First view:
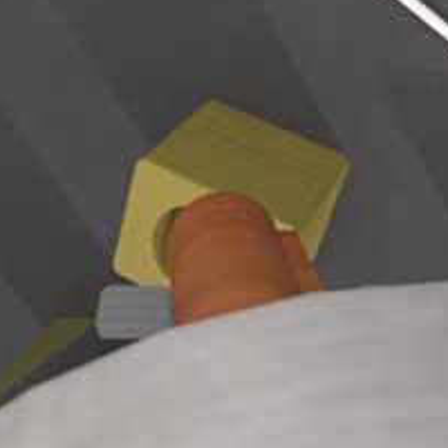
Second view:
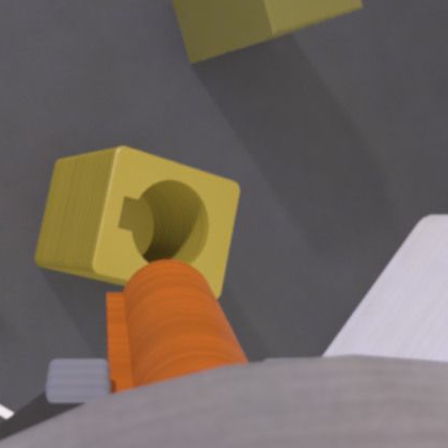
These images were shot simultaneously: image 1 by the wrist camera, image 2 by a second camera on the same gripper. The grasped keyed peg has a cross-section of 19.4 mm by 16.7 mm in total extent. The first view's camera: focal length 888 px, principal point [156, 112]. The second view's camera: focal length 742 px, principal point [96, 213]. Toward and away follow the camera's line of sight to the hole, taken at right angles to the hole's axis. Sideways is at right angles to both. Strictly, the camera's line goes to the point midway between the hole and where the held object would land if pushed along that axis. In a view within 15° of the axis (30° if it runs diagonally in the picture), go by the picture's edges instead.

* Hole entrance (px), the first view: [198, 253]
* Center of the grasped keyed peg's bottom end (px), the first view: [223, 243]
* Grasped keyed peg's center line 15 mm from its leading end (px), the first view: [231, 281]
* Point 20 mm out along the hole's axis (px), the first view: [147, 314]
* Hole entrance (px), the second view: [171, 225]
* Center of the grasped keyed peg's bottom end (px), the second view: [167, 304]
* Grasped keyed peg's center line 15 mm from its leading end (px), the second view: [175, 333]
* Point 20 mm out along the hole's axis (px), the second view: [229, 225]
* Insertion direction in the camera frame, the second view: [-0.45, 0.02, 0.89]
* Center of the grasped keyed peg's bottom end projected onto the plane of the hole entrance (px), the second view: [124, 296]
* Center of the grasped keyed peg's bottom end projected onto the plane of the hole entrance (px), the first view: [261, 197]

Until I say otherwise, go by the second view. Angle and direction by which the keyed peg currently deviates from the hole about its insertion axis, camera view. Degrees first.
16.3° counterclockwise

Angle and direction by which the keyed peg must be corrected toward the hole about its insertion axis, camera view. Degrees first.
16.3° clockwise

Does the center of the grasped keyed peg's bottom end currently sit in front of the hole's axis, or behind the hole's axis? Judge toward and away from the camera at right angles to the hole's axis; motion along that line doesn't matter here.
In front

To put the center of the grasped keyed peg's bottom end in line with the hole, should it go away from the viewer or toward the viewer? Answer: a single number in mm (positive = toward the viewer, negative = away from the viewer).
-9.9

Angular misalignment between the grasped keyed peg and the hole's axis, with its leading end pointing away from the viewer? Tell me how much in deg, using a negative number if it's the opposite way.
25.5

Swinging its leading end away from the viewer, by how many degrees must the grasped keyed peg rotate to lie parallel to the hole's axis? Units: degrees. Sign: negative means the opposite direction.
-25.5

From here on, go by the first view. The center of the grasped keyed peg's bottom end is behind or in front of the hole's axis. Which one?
In front

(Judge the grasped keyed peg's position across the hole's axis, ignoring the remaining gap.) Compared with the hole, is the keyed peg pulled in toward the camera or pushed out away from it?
Pulled in

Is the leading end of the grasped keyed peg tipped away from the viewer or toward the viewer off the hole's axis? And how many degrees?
25.2 deg away

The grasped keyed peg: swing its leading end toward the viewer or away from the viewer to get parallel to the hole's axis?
Toward
